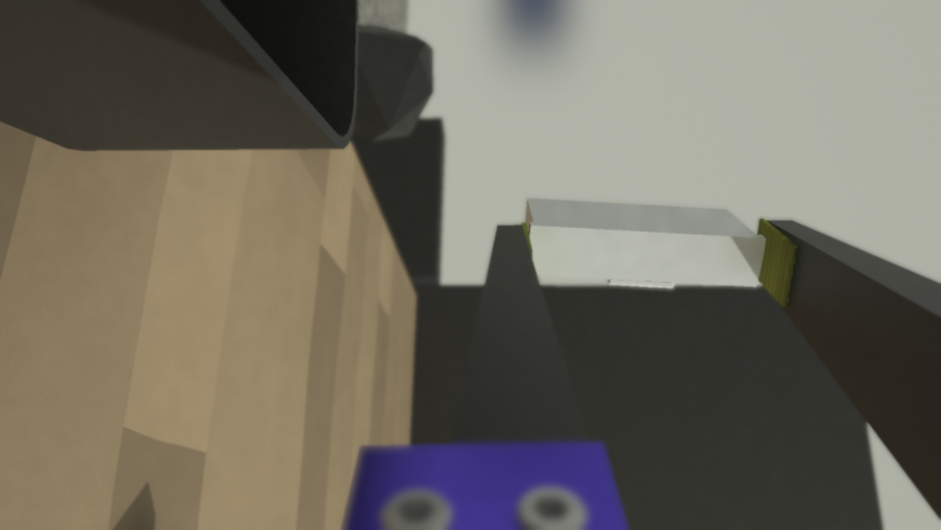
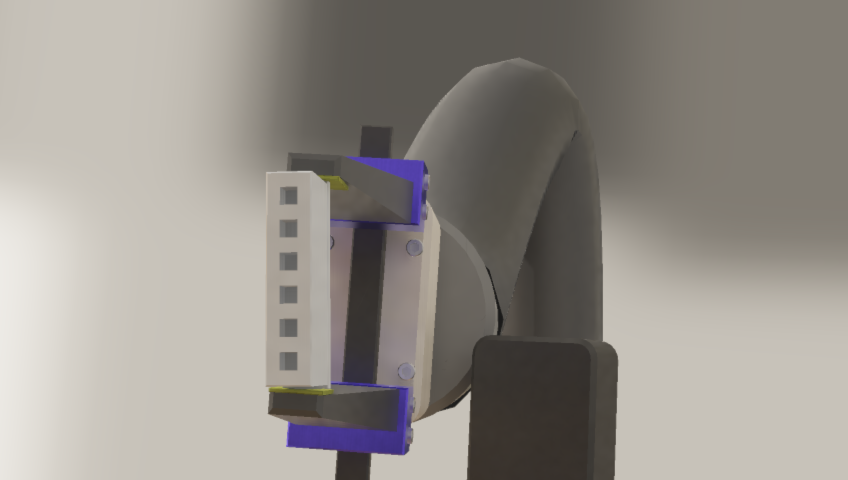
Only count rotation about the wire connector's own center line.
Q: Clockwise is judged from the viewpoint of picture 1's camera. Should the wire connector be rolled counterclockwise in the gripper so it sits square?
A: yes

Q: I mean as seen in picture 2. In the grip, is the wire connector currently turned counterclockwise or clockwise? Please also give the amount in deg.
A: 4 degrees counterclockwise
